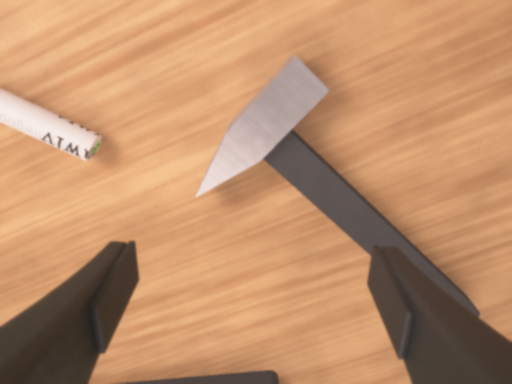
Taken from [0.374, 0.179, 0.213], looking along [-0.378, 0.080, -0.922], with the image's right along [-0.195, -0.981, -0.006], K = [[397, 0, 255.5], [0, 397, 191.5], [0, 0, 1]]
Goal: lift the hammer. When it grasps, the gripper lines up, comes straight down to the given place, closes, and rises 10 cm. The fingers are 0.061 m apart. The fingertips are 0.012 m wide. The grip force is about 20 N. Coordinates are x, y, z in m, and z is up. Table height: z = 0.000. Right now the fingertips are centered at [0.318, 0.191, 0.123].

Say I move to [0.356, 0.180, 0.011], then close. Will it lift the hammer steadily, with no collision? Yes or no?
No

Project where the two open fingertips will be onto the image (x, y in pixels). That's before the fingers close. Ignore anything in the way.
[200, 64] and [325, 67]

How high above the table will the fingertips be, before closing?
0.011 m
